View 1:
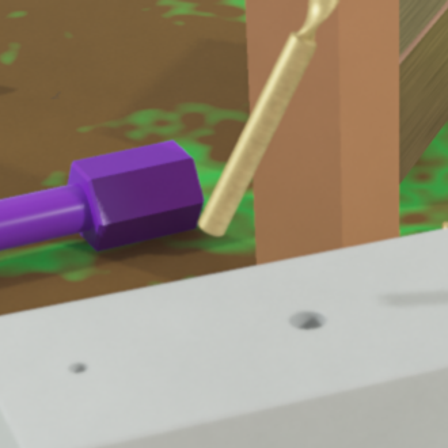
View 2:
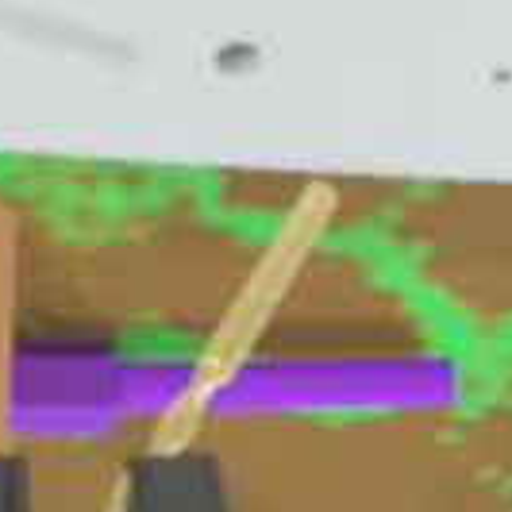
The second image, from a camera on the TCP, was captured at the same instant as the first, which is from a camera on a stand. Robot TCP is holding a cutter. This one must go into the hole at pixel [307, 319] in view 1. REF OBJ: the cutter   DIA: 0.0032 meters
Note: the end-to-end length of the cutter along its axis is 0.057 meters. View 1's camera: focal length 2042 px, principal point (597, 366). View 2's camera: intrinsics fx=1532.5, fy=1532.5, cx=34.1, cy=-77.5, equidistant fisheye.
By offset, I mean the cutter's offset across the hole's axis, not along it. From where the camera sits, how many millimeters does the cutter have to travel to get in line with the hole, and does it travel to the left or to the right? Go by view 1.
11.0 mm, to the right

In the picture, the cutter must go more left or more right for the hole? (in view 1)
More right

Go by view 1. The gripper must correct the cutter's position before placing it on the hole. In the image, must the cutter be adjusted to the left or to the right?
To the right

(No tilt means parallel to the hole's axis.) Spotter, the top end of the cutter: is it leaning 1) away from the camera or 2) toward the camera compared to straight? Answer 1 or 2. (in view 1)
1

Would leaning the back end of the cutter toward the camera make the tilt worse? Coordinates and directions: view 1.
No

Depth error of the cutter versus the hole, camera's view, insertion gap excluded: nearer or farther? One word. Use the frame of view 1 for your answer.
farther

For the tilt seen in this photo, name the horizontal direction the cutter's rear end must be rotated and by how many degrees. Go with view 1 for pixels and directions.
Left, 27°

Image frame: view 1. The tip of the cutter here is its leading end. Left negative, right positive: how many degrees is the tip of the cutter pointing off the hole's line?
-27°

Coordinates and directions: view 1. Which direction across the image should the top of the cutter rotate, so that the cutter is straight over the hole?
Left
